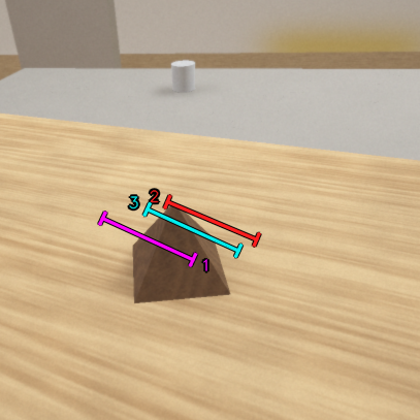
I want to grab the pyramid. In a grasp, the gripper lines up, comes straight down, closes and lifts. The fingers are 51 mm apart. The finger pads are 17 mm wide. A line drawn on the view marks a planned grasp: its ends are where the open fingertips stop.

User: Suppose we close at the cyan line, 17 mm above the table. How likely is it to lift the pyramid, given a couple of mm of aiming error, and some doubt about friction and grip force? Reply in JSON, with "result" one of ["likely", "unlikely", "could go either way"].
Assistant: {"result": "unlikely"}
